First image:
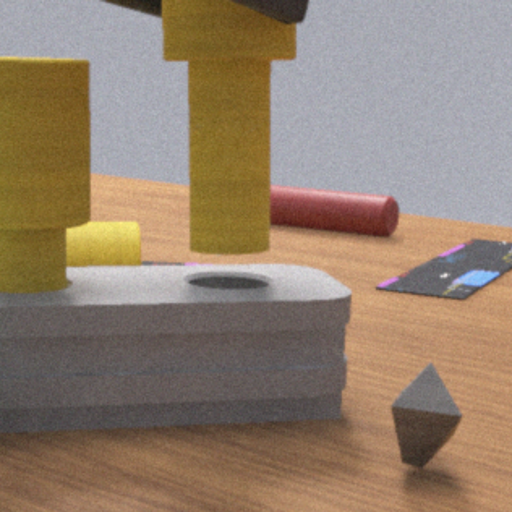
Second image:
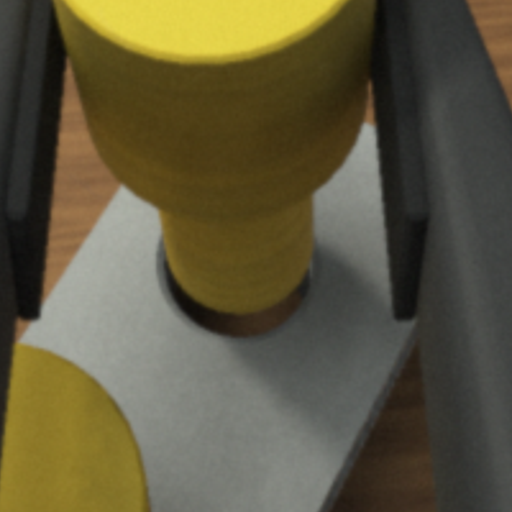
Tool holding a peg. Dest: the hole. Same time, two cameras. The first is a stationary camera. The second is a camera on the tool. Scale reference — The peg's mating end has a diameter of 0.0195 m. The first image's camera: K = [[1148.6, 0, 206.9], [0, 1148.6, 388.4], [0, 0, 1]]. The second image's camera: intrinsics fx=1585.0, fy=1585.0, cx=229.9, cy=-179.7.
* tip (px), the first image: x=229, y=249
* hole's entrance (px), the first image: x=228, y=279
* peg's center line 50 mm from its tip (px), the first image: x=229, y=34
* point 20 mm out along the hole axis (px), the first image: x=231, y=197
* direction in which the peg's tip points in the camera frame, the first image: [0.01, 0.97, 0.25]
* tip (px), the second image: x=239, y=239
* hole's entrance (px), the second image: x=238, y=260
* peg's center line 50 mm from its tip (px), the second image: x=223, y=63
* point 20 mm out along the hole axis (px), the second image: x=240, y=203
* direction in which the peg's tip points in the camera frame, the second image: [0.04, 0.59, 0.81]
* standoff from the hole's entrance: 8 mm
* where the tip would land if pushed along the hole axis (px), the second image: x=238, y=260
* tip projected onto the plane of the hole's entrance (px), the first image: x=228, y=279
